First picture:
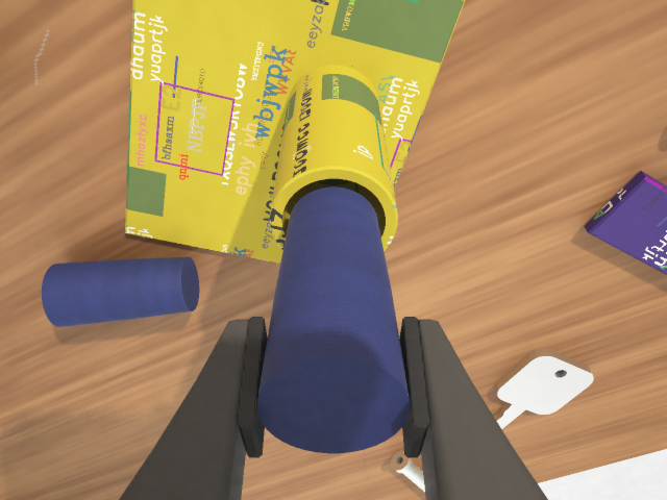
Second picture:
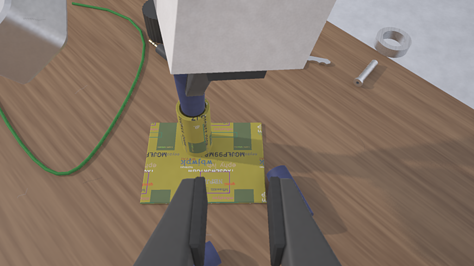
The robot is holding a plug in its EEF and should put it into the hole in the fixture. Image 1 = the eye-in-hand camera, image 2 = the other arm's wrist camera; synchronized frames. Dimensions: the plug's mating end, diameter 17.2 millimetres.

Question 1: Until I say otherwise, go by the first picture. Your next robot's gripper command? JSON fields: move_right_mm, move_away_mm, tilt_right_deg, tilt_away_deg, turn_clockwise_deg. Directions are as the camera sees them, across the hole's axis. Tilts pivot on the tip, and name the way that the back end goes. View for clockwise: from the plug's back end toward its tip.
{"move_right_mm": 0.1, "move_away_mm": -0.2, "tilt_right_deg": 0, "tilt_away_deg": 0, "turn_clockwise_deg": 0}
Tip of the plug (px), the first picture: [333, 225]
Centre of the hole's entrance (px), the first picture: [333, 223]
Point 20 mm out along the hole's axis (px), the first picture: [333, 303]
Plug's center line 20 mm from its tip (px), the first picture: [333, 305]
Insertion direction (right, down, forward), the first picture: [0.00, -0.61, 0.79]
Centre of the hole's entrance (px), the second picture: [192, 106]
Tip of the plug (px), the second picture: [193, 106]
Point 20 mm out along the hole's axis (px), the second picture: [190, 86]
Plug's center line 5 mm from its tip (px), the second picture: [192, 101]
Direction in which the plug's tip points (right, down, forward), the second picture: [-0.02, 0.56, 0.83]
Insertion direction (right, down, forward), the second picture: [-0.02, 0.56, 0.83]
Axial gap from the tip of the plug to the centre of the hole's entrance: 0 mm
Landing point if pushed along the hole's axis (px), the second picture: [193, 106]
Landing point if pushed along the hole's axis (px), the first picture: [333, 224]
